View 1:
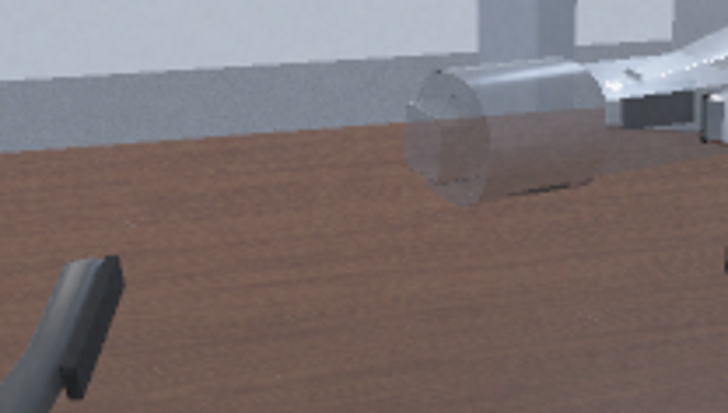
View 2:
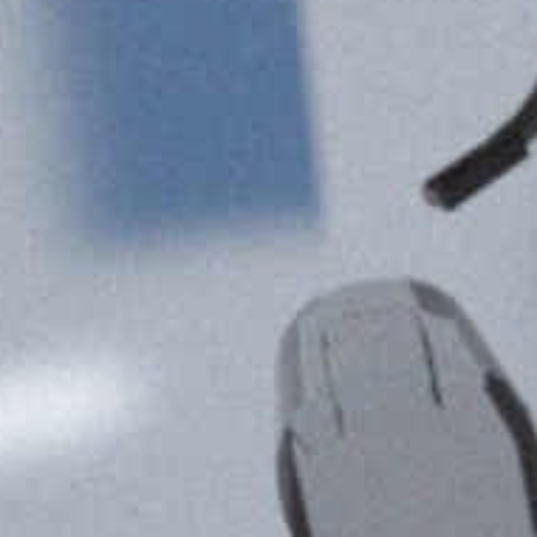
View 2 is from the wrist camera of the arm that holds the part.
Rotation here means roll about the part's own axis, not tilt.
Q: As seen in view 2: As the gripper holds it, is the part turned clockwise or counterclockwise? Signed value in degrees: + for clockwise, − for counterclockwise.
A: -13
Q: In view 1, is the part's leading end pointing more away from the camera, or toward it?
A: toward
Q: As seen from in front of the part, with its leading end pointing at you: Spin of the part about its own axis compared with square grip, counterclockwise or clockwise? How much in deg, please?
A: clockwise, 13°
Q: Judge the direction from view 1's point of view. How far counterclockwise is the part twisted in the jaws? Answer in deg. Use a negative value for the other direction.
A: -13
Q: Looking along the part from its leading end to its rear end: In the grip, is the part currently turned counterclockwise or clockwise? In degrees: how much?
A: clockwise, 13°
